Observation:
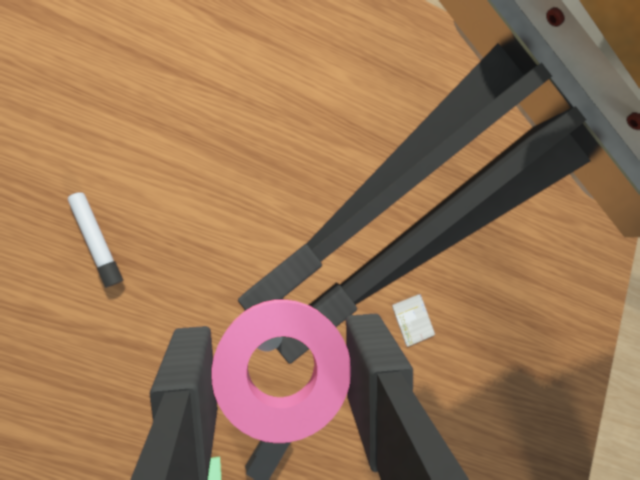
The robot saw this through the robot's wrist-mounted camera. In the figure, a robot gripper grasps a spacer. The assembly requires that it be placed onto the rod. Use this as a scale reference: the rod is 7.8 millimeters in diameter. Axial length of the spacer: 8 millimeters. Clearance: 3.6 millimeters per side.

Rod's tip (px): (267, 335)
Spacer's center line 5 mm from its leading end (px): (281, 368)
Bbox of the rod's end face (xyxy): [251, 320, 282, 351]
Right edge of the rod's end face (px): (282, 335)
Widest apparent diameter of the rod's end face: 31 px
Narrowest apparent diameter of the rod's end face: 31 px
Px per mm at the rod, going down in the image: 4.0
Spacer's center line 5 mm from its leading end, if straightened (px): (281, 368)
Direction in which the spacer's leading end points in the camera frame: [-0.11, 0.05, 0.99]
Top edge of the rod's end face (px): (267, 320)
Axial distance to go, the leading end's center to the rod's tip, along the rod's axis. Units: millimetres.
Unclear from nearly end-on: roughly 8 to 22 mm. A side view would help.
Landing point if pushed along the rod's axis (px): (279, 354)
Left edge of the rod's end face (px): (251, 336)
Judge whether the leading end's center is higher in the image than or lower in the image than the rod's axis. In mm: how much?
Lower, 4.6 mm
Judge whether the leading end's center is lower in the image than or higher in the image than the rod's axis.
Lower
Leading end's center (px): (281, 364)
